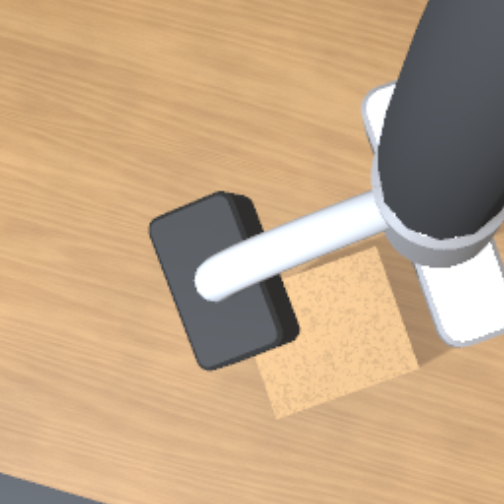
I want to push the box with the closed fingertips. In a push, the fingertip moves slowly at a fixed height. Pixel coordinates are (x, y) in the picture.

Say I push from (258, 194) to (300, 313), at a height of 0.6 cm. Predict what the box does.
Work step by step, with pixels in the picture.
In the picture, it goes mostly down.
The center of mass is at (331, 333). Projected to the push's height, it's at (335, 334).
The push's line passes left of the center of mass.
Pushing down, left of the center of mass, turns it counterclockwise.
Answer: It slides, and turns counterclockwise by about 15° (seen from above).
